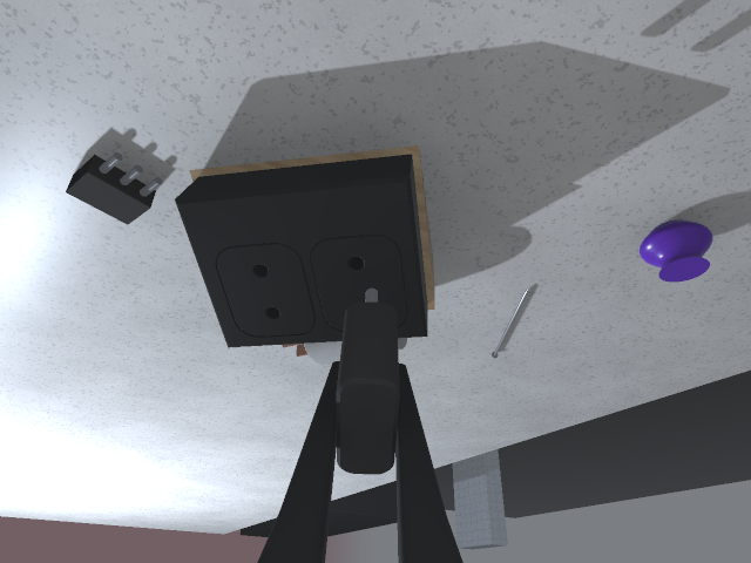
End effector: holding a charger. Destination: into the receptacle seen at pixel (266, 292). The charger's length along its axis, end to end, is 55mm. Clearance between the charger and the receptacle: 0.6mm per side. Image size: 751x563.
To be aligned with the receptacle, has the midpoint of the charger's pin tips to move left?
Yes

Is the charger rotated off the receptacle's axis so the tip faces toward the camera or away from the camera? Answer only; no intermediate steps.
Away

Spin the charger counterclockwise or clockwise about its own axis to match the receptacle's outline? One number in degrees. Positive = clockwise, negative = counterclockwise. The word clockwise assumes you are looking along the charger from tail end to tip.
-10

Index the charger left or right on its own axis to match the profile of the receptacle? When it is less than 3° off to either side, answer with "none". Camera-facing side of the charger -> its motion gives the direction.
Left

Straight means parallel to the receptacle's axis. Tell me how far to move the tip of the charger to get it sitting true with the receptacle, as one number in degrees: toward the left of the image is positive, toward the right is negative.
-4°

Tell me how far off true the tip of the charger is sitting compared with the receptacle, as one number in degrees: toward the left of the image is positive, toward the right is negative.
4°

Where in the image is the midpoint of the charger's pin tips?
[371, 314]

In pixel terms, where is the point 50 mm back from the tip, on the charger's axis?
[367, 417]

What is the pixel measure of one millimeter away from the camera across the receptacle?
2.1

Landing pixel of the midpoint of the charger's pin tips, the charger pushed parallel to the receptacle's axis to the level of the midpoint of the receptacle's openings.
[372, 304]

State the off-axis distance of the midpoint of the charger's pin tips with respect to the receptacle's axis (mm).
40.1 mm
